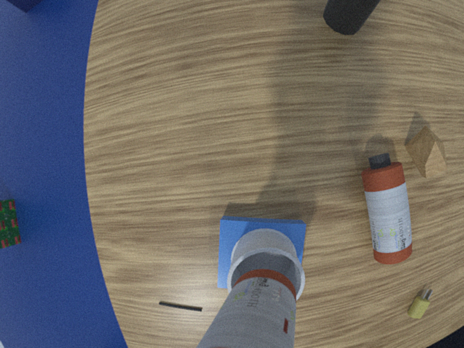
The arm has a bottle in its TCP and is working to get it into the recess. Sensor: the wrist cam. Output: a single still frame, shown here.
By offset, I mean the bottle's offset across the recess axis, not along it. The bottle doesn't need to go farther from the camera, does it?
No, it doesn't.

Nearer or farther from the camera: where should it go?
nearer

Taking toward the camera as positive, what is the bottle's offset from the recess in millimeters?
-2.1 mm

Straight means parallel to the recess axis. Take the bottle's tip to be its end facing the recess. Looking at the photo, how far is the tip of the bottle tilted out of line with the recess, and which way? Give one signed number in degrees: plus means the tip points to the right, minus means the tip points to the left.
10.0°

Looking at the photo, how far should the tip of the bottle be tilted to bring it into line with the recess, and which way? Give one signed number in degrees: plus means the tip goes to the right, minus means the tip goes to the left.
-10.0°

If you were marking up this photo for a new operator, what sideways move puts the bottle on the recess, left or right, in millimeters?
Right, 2.2 mm

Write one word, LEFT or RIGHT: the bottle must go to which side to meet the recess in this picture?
RIGHT
